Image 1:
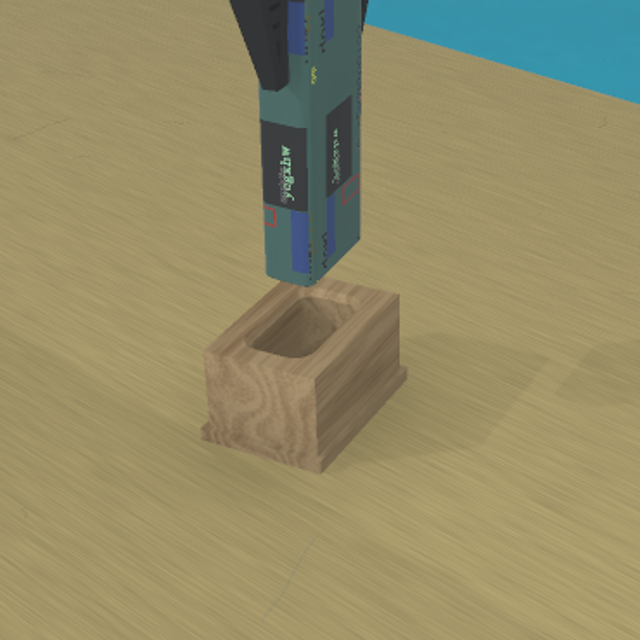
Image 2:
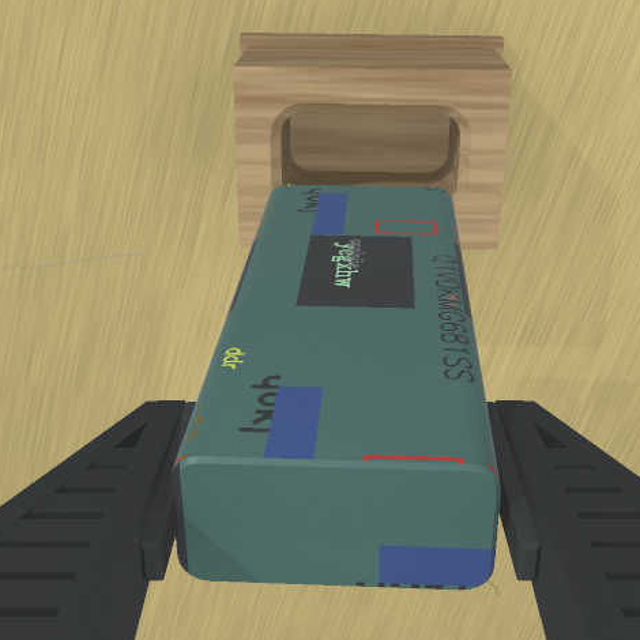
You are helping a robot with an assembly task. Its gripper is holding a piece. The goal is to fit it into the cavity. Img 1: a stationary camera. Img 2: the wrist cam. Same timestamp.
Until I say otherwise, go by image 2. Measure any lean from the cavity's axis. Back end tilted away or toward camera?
away
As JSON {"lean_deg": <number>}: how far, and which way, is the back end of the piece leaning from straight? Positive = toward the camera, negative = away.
{"lean_deg": -2}
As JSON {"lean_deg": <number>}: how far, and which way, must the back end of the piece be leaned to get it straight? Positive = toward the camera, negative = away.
{"lean_deg": 2}
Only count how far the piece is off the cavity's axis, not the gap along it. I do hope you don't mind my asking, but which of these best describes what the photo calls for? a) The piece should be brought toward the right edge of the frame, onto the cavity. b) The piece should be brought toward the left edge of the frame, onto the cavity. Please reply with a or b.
a
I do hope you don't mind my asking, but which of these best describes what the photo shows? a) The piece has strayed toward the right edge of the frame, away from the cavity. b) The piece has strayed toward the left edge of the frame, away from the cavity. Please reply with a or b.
b
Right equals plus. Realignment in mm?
1.9 mm
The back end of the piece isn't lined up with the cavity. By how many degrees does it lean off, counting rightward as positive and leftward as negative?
-2°
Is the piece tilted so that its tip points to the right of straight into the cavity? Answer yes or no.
yes
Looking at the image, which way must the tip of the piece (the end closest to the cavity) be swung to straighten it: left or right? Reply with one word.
left
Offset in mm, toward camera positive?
-5.4 mm
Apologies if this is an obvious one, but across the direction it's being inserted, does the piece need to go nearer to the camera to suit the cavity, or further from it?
nearer
